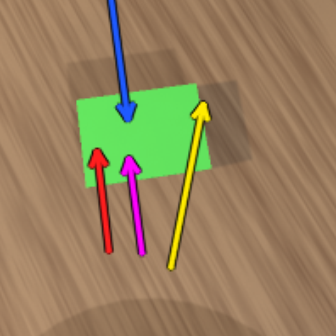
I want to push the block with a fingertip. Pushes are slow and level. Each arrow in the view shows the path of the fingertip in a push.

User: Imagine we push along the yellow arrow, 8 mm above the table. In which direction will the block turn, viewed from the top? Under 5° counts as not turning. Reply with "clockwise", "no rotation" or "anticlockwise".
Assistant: anticlockwise

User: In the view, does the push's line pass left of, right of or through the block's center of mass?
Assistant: Right of it

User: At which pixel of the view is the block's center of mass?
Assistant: (142, 136)

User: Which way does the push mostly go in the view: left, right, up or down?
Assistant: up
